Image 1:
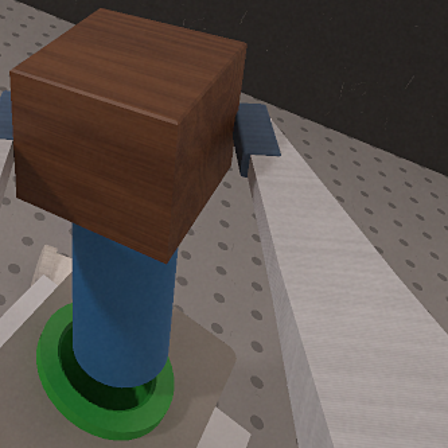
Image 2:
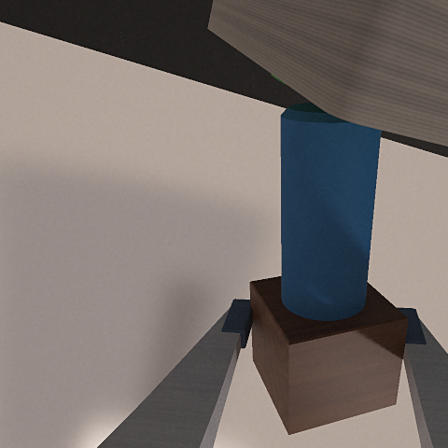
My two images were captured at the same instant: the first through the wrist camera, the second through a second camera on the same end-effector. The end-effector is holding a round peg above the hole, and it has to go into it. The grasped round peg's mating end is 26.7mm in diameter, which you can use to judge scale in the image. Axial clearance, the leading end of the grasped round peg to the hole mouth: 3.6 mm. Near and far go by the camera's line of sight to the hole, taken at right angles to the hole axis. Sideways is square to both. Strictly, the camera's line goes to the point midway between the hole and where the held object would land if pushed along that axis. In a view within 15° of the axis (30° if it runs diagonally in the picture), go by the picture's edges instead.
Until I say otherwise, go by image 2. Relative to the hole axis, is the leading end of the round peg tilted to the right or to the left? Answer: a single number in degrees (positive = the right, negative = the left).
-17.6

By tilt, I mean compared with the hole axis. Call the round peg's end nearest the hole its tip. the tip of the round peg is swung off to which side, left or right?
left

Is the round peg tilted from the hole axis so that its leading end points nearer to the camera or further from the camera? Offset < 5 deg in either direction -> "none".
none

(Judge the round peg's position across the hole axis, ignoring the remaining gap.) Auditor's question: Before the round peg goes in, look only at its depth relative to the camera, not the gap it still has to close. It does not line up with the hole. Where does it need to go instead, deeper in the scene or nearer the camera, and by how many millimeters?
Nearer the camera, 2.0 mm

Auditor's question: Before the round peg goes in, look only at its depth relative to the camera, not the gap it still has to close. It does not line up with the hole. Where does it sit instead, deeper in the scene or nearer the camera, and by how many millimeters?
Deeper in the scene, 2.0 mm

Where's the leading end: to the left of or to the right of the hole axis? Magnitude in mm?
2.5 mm left

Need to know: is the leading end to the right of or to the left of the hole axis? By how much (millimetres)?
2.5 mm left
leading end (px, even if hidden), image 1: [120, 348]
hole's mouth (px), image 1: [107, 360]
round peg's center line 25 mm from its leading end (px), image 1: [122, 283]
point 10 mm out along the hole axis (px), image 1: [119, 337]
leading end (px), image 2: [331, 106]
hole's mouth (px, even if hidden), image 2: [344, 96]
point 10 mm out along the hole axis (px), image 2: [331, 134]
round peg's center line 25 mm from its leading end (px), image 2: [327, 198]
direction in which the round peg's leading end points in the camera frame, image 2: [-0.02, -0.90, -0.44]
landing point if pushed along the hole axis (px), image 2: [336, 93]
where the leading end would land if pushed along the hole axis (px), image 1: [115, 356]

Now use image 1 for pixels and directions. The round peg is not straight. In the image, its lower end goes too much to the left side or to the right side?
right

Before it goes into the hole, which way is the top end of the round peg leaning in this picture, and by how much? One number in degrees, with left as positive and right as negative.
16.1°
